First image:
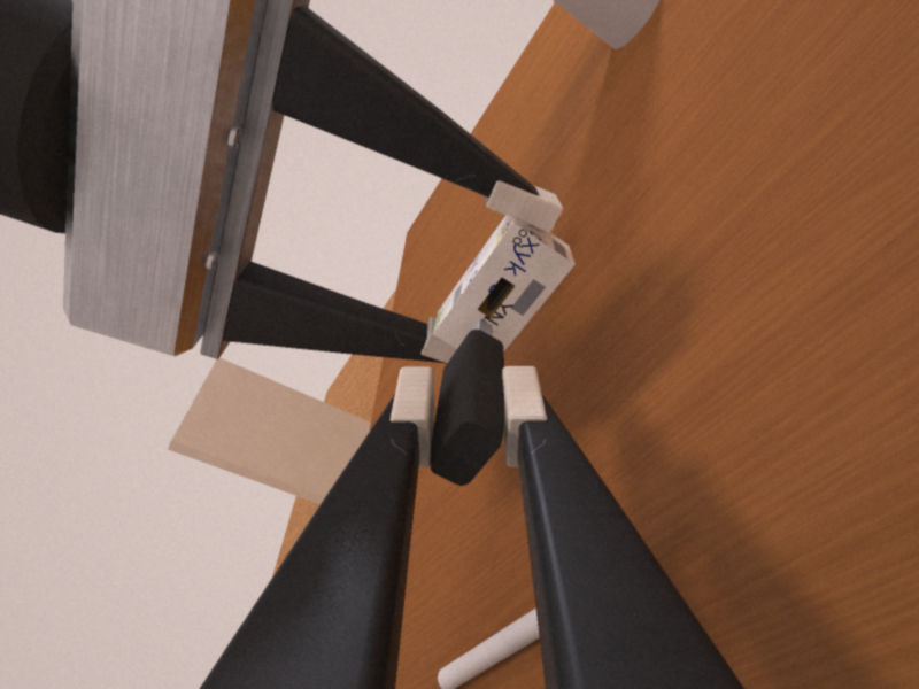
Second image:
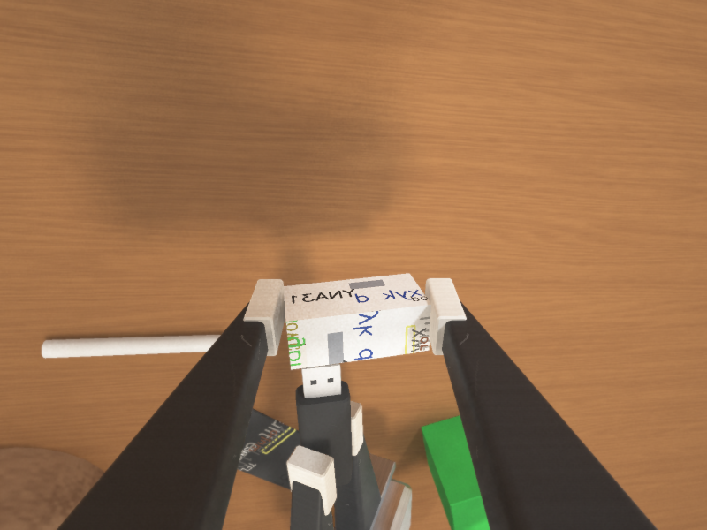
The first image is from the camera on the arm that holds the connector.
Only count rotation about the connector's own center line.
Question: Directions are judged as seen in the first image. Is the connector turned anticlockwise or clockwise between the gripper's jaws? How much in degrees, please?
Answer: clockwise, 32°
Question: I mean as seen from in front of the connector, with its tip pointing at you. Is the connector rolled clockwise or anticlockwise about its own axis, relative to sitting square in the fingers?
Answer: anticlockwise
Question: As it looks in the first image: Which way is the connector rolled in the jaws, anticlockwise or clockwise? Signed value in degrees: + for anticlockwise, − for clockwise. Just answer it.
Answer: -32
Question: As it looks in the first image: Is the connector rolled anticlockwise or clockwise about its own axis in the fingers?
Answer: clockwise
